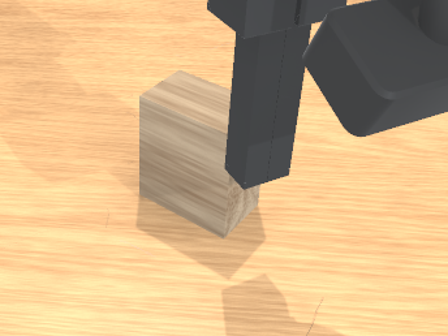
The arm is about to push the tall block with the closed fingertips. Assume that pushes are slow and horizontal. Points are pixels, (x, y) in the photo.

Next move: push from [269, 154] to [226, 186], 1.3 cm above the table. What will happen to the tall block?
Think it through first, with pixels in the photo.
In the photo, it goes mostly left.
The center of mass is at [201, 152]. Projected to the push's height, it's at [199, 181].
The push's line passes below the center of mass.
Pushing left, below the center of mass, turns it clockwise.
Answer: It slides, and turns clockwise by about 35° (seen from above).
